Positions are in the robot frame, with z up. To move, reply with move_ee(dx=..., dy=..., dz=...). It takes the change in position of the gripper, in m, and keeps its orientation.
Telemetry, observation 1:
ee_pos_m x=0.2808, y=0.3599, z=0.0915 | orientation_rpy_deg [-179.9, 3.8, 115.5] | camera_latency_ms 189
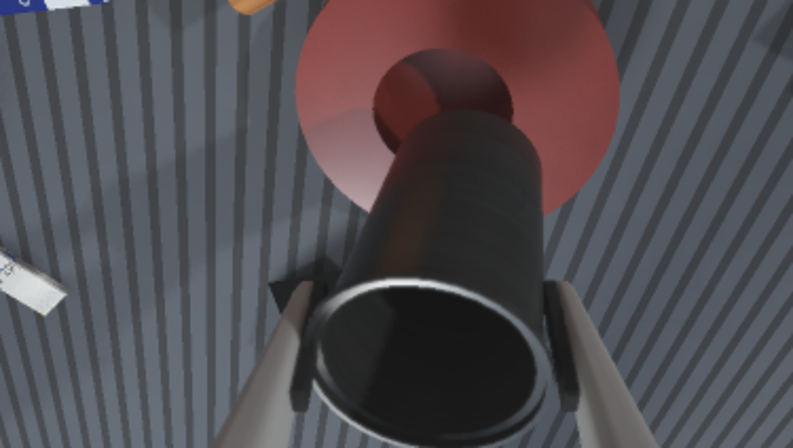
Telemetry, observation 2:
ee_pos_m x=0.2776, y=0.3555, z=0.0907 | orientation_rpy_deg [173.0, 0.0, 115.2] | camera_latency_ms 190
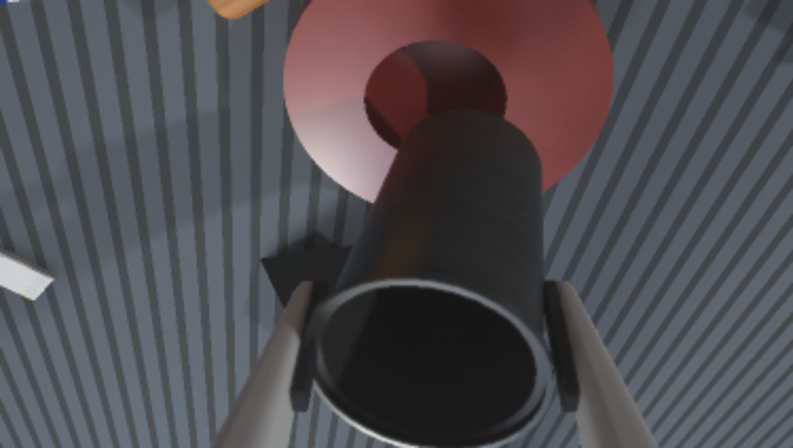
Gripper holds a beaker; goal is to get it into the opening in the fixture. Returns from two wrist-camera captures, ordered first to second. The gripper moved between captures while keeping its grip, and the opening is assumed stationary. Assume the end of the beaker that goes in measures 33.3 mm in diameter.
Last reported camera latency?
190 ms
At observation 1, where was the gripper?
x=0.2808, y=0.3599, z=0.0915
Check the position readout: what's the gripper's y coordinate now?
0.3555 m
